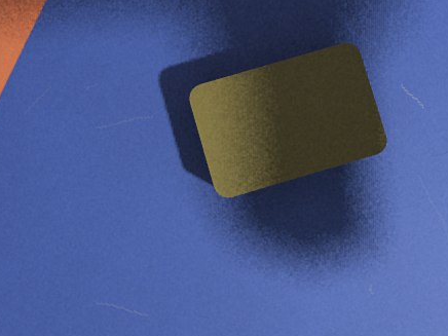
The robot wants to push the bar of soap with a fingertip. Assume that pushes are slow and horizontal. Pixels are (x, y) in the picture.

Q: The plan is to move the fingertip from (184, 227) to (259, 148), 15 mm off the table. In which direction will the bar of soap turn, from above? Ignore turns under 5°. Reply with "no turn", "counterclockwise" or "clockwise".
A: no turn
